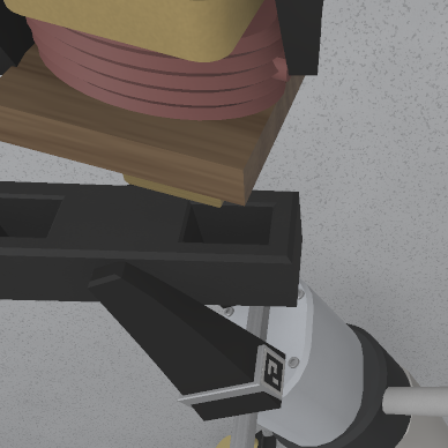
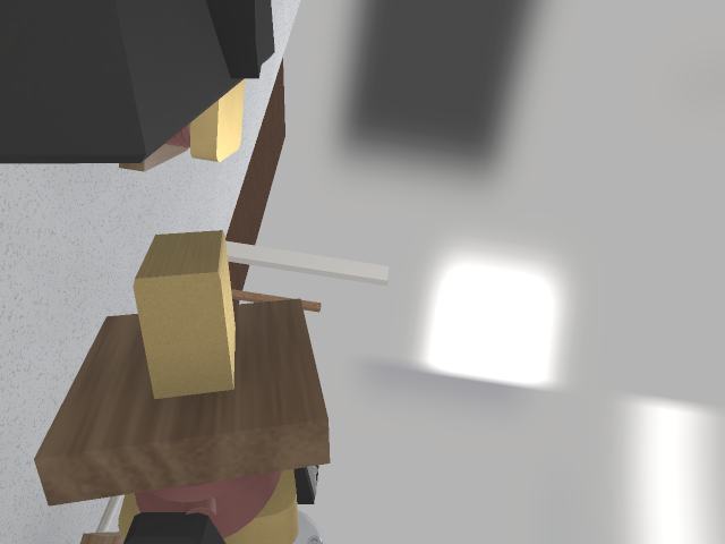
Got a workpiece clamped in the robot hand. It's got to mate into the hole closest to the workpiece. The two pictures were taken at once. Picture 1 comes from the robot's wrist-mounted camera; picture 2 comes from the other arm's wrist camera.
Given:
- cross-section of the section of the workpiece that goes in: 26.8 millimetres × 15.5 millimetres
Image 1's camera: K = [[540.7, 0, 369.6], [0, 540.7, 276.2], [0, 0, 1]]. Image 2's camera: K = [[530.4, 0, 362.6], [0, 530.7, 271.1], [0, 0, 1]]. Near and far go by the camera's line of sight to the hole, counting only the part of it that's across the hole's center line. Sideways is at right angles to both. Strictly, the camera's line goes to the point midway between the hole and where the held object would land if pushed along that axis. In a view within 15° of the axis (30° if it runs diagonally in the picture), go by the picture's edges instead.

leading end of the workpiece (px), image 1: (185, 177)
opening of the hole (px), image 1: (228, 222)
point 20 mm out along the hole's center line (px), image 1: (217, 178)
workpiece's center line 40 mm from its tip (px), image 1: (162, 48)
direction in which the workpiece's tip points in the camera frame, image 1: [-0.16, 0.55, 0.82]
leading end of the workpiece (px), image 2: (183, 251)
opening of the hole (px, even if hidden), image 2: (108, 128)
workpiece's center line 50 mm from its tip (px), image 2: (211, 444)
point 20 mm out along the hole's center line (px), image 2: (132, 234)
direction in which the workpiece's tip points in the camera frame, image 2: [0.00, -0.92, -0.39]
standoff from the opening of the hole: 27.0 mm
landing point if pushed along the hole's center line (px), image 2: (159, 119)
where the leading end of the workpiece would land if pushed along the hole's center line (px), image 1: (204, 236)

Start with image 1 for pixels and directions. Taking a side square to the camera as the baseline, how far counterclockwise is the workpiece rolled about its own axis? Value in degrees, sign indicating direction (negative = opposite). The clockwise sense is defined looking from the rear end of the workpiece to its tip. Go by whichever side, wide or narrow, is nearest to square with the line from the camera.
-29.1

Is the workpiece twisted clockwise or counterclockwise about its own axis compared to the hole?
clockwise

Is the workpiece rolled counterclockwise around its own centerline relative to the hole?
no

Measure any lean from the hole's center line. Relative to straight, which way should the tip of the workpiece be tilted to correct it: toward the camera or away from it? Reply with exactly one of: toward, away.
toward

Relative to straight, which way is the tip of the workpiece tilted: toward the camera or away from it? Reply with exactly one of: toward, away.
away

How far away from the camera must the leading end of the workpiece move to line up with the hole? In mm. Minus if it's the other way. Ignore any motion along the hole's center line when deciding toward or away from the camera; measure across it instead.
3.6

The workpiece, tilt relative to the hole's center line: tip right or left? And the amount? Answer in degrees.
left, 5.5 degrees

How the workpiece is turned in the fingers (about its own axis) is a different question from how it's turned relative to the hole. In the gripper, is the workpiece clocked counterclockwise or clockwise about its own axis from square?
clockwise

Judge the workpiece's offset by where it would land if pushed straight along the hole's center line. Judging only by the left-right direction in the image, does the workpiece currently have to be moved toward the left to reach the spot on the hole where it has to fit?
No

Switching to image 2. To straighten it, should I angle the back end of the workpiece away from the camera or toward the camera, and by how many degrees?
Away from the camera, 5.5 degrees

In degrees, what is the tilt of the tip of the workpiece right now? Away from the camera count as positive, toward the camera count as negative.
+5.5°
